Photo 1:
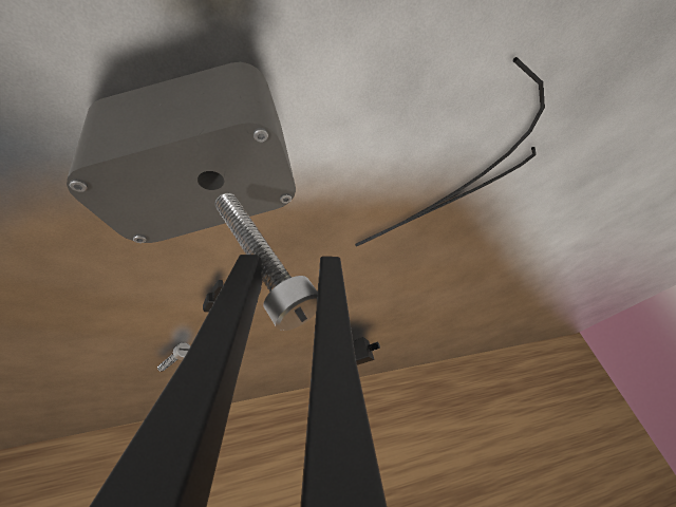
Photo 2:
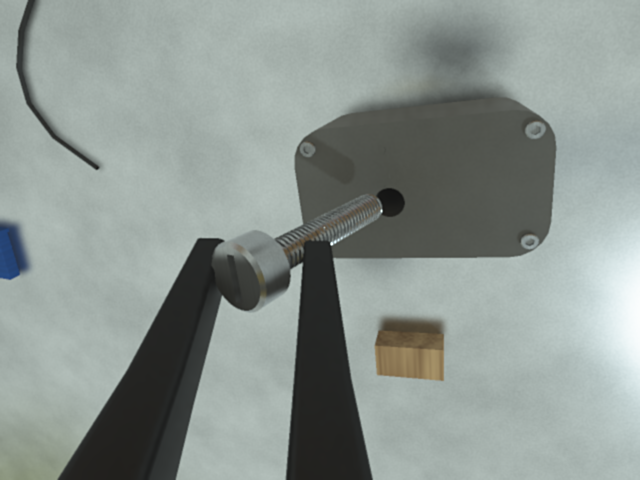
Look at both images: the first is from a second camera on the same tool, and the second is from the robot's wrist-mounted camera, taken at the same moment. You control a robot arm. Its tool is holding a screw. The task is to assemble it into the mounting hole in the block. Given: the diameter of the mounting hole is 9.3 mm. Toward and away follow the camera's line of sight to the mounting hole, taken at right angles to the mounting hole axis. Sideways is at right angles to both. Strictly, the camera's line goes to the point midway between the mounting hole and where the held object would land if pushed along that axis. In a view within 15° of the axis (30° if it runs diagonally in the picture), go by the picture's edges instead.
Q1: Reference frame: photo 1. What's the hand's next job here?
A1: Swing the screw's rear end 20° to the left and 6° away from the viewer, pivoting on its tip. Move the screw 4.5 mm to the left. Then guide it straight in.
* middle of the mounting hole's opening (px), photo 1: x=211, y=180
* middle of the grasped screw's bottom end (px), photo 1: x=225, y=201
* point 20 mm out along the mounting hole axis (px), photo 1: x=212, y=222
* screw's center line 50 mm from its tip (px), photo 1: x=296, y=307
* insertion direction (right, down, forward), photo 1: [-0.23, -0.82, 0.53]
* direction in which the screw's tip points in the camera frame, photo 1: [-0.56, -0.69, 0.47]
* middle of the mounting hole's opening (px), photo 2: x=389, y=202
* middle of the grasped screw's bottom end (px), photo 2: x=370, y=206
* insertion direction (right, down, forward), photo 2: [0.26, -0.38, 0.89]
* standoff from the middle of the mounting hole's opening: 9.9 mm
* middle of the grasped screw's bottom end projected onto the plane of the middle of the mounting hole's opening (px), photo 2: x=375, y=196
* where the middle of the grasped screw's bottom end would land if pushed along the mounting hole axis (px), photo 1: x=224, y=182
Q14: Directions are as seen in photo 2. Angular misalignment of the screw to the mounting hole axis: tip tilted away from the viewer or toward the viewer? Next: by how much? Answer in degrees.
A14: toward, 8°
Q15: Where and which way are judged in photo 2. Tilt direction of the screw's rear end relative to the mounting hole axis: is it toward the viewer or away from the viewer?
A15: away
